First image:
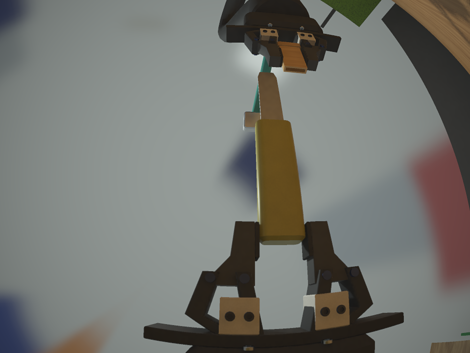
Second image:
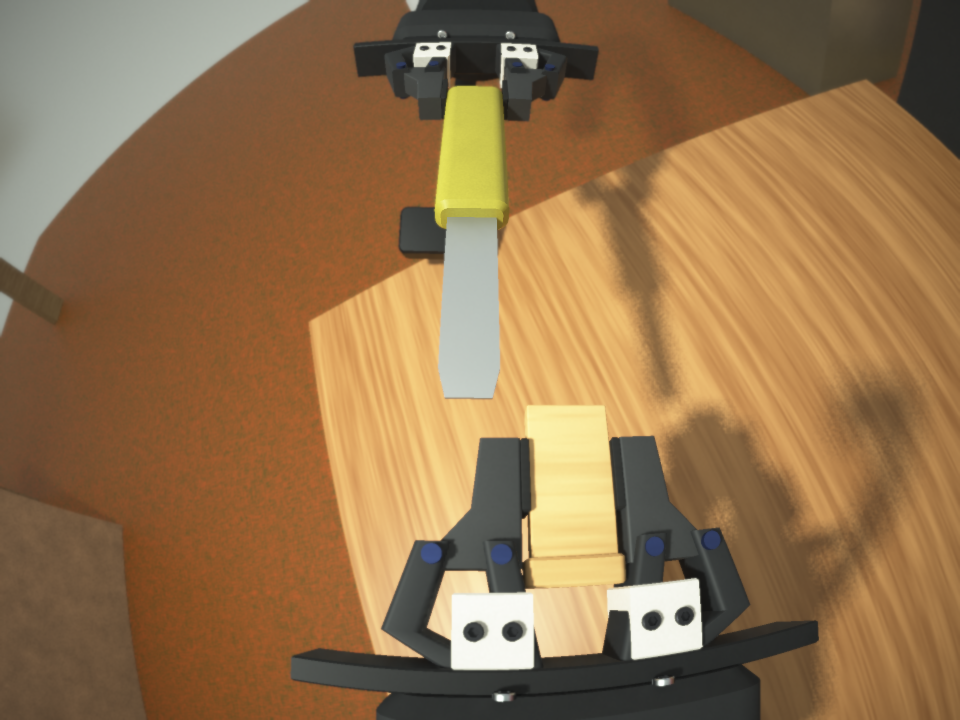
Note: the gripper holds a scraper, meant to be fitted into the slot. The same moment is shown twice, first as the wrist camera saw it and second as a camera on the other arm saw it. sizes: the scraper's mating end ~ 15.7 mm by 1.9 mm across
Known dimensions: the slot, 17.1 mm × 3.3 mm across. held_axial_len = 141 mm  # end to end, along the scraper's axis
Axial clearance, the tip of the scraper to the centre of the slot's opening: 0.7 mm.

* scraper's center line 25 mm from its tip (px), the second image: (470, 314)
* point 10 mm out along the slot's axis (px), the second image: (561, 374)
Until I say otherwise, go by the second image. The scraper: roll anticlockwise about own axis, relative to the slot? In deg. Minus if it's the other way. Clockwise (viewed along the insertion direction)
0
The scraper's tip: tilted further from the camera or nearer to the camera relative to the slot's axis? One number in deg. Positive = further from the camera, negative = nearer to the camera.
0
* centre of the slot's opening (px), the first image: (295, 69)
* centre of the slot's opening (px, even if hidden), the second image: (564, 409)
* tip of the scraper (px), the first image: (266, 72)
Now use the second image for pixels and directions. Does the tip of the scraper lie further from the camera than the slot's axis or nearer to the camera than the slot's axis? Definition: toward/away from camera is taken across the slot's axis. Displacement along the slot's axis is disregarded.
nearer
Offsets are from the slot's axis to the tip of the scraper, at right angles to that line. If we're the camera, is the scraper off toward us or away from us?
toward us
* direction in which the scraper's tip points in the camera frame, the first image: [0.02, -0.86, 0.50]
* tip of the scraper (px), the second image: (468, 398)
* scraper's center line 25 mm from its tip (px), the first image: (268, 90)
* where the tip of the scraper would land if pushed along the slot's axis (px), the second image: (468, 401)
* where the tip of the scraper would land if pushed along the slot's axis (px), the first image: (266, 72)
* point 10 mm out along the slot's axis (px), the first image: (297, 76)
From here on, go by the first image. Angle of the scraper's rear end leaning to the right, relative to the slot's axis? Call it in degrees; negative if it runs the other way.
0
